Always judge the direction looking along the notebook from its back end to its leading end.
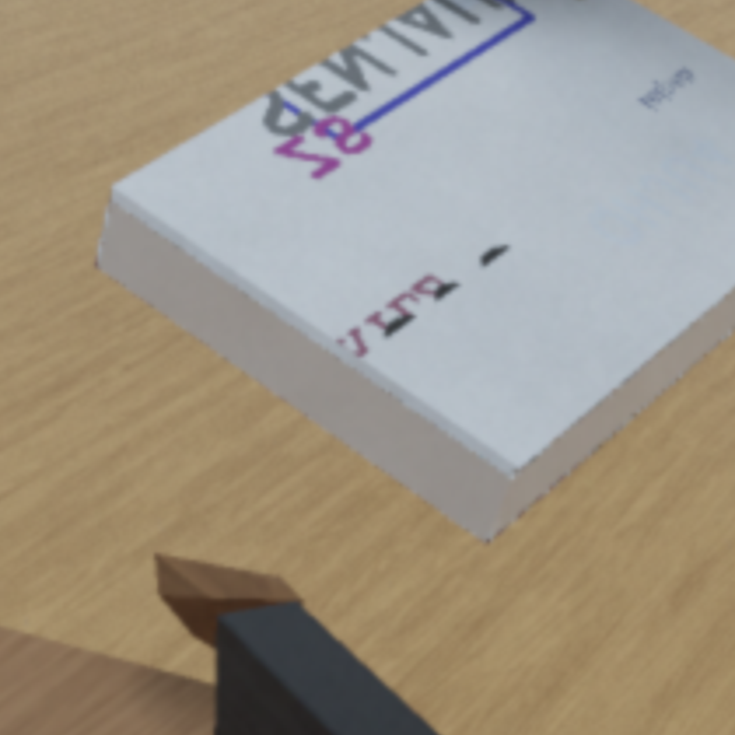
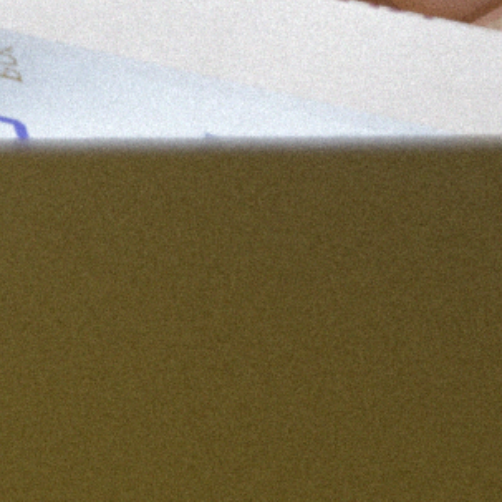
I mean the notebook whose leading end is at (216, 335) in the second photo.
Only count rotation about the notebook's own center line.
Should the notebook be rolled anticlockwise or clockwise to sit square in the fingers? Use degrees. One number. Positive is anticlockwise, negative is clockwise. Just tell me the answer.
15

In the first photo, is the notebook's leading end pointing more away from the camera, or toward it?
Toward
